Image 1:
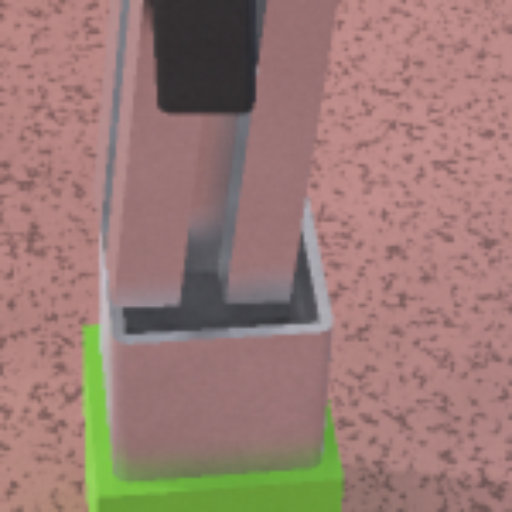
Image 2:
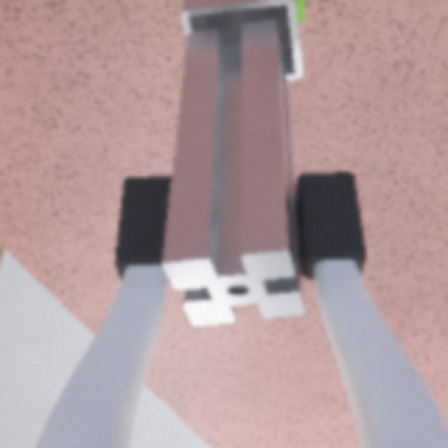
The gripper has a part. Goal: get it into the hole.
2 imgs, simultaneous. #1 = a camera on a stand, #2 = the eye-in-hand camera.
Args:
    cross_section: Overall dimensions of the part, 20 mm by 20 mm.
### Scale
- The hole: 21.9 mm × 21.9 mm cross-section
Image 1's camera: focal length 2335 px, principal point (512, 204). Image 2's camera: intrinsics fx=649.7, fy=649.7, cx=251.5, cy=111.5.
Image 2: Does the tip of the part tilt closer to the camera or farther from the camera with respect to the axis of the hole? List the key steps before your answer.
Tip at (240, 60)
50 mm back along its center line: (238, 242)
If it were straight, that would be at (242, 253)
The difference has a component of 10.6 px closer to the camera
At about 2.82 px/mm, that's 10.6 / 2.82 = 3.8 mm
Its rear end leans asin(3.8 / 50) = 4° that way, so its tip points farther from the camera
=> Farther

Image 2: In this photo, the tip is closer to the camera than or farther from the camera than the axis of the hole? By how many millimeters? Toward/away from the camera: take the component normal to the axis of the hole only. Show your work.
Image 2: tip at (240, 60), hole at (244, 46)
Image 1: tip at (189, 246), hole at (213, 263)
Let g be the gap along the axis, d the offset away from image 2's camera, and s the offset to the right in image 2
s ≈ -1.1 mm
In image 2 it looks 3.1 mm out along the axis: 0.68 g + 0.73 d = 3.1
In image 1 it looks -2.8 mm across the axis (right is positive): -1.0 d - 0.02 s = -2.8
Solving: g = 1.5 mm, d = 2.8 mm
=> 2.8 mm farther

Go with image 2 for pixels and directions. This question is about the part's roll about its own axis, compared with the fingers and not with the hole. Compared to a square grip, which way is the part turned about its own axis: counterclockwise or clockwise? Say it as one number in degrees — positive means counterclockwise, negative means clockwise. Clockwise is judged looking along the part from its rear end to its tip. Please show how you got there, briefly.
Across its tip, its midline runs from (198, 66) to (282, 53)
Square in the fingers, that would run from (196, 60) to (283, 60)
So it's rolled about 11° counterclockwise
=> +11

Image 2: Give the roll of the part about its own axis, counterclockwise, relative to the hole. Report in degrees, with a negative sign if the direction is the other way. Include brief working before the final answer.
Across its tip, its midline runs from (198, 66) to (282, 53)
Matched to the hole, that would run from (197, 65) to (283, 55)
So it's rolled about 3° counterclockwise
=> +3

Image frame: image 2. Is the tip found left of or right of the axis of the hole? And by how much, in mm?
1.1 mm left

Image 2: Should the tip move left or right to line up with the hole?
Right

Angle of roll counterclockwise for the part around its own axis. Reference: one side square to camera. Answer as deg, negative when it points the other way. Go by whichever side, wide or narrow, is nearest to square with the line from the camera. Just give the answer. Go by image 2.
+12

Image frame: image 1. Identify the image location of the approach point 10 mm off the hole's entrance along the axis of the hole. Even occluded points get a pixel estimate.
(215, 198)

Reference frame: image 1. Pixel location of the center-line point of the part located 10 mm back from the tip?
(198, 180)

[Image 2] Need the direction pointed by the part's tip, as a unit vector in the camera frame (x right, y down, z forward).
[-0.01, -0.70, 0.71]

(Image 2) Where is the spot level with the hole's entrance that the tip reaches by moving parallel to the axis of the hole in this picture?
(240, 55)

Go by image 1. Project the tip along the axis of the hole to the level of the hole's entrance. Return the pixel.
(189, 255)

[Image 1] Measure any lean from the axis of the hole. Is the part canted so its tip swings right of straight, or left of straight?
Left
